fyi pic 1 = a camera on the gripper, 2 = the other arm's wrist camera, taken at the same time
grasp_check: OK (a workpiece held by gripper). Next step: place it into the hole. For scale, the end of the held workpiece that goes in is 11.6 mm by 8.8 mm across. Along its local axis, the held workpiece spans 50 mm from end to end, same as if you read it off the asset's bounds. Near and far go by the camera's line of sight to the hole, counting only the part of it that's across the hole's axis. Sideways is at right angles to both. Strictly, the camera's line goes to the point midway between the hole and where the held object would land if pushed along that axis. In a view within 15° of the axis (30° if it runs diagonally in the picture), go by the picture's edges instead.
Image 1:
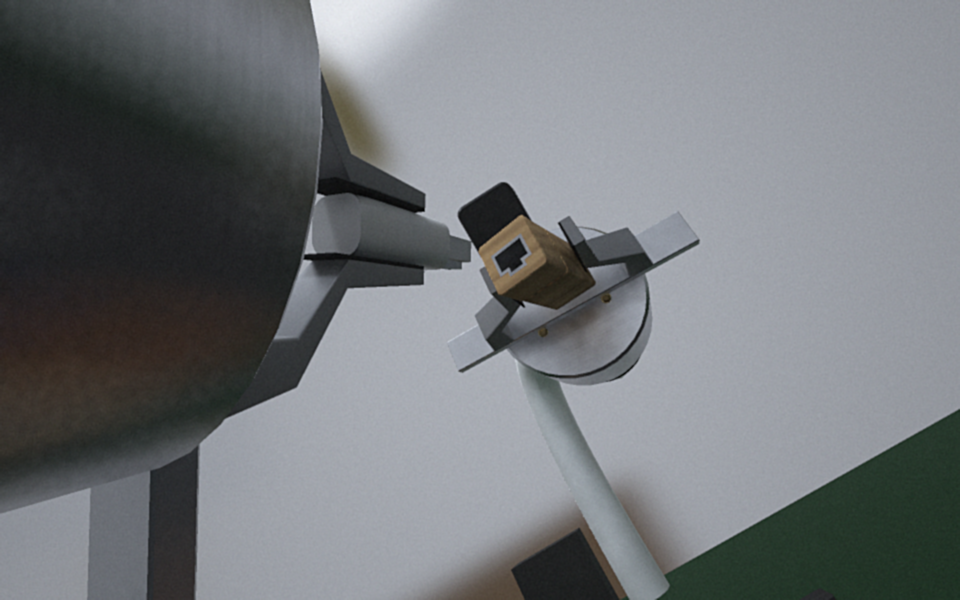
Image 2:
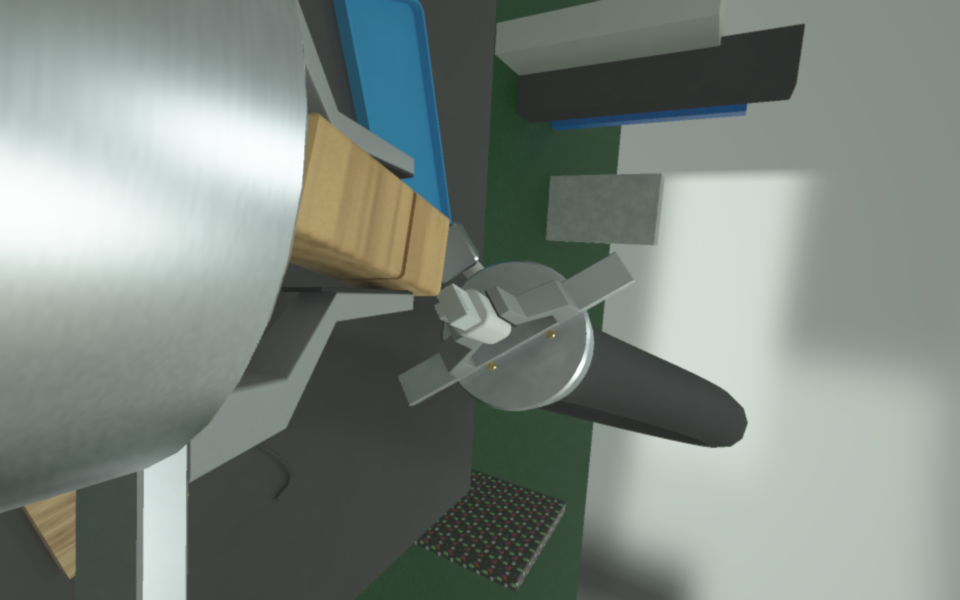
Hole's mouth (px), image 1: [510, 255]
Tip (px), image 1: [455, 252]
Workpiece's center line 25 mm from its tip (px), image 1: [407, 241]
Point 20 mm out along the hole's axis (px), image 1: [478, 241]
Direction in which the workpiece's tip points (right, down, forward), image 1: [0.47, 0.02, 0.88]
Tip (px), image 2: [451, 303]
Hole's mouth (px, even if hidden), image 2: [412, 257]
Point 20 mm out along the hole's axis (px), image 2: [448, 278]
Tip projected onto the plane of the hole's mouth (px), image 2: [410, 284]
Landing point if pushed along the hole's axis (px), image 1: [493, 266]

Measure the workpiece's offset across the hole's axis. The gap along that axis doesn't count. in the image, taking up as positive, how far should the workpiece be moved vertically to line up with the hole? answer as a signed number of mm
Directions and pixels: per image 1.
+5.8 mm

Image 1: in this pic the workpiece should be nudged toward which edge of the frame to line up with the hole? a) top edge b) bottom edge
a

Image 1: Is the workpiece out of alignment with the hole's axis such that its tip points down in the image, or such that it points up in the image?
Up

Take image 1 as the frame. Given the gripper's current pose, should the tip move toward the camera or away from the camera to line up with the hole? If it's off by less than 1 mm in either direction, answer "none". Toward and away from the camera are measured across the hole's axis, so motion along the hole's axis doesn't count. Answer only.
Toward

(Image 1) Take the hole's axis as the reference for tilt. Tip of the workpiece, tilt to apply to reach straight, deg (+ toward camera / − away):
9°

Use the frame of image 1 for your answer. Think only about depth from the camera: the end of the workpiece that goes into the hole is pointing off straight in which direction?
Away from the camera

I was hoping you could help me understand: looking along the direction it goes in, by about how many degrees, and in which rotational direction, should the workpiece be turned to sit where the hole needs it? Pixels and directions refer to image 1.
33° counterclockwise

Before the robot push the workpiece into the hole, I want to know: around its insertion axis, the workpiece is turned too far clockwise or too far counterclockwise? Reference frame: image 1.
Too far clockwise

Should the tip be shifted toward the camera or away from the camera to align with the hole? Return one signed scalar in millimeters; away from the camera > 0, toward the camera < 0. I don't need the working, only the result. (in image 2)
3.8

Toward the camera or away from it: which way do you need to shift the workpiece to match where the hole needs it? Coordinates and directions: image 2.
Away
